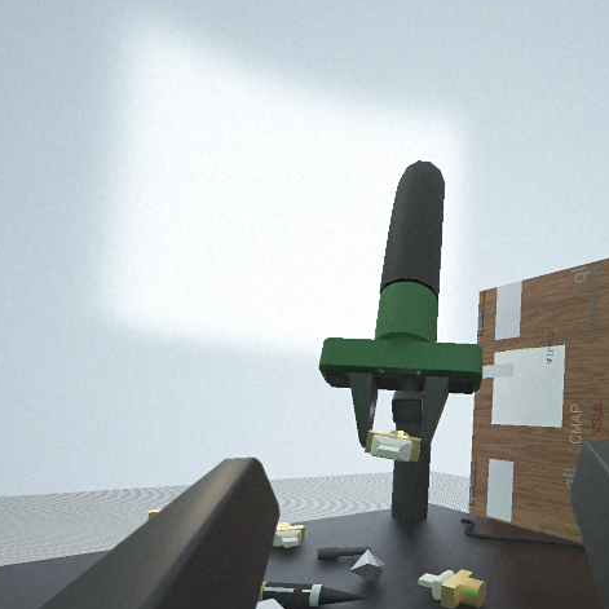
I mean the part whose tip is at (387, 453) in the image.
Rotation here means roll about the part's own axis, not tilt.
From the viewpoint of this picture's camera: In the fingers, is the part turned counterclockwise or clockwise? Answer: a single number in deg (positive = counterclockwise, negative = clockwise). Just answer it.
-7.1
